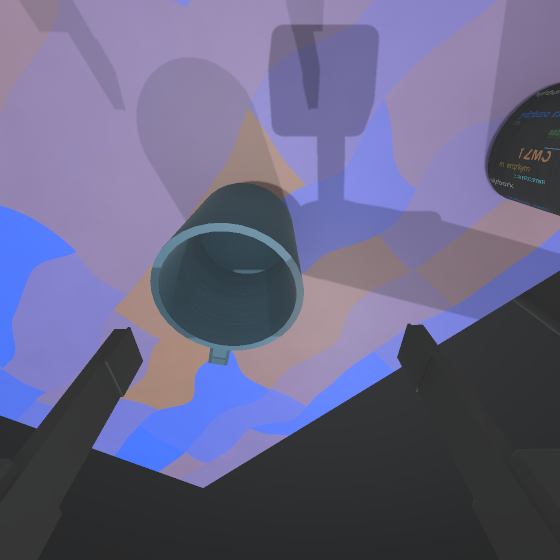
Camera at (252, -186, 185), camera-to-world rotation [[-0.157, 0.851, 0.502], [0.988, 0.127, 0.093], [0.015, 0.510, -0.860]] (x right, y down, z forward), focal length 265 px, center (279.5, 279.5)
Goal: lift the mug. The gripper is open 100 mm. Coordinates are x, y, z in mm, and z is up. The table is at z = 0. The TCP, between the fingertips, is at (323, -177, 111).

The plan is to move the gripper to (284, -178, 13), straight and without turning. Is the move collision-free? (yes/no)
no
